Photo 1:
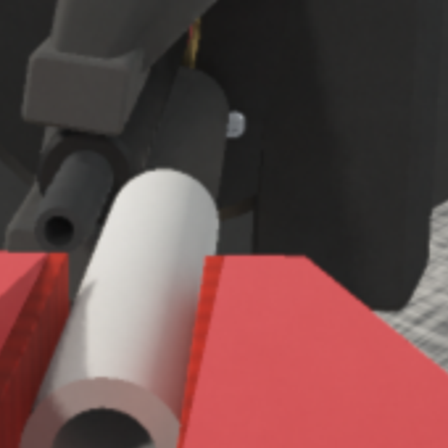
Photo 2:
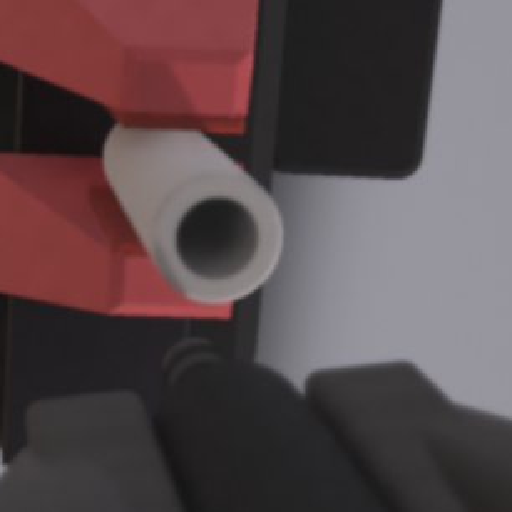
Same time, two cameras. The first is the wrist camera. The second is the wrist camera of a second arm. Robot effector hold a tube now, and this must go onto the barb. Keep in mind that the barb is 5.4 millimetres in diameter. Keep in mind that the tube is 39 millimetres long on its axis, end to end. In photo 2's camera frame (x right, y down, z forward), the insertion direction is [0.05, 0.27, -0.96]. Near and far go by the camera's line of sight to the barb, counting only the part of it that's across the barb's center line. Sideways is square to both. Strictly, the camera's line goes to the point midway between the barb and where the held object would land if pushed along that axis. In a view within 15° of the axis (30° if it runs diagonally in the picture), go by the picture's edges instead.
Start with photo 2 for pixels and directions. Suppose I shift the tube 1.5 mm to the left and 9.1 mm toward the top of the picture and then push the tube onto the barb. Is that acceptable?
Not yet. That move goes the wrong way. Move the tube 1.5 mm to the left and 9.1 mm toward the bottom of the picture. Then push it straight on.
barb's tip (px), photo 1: (58,231)
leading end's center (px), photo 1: (164,221)
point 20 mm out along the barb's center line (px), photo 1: (9,327)
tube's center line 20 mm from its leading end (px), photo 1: (140,315)
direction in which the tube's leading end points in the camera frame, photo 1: [0.05, -0.08, 1.00]
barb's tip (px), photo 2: (192,367)
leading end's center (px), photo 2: (217,238)
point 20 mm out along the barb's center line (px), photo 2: (158,301)
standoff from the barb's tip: 0.2 mm
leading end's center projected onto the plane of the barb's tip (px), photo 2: (217,239)
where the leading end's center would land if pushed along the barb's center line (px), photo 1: (164,221)

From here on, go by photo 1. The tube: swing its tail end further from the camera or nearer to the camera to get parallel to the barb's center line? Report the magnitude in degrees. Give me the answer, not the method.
further, 0.2°
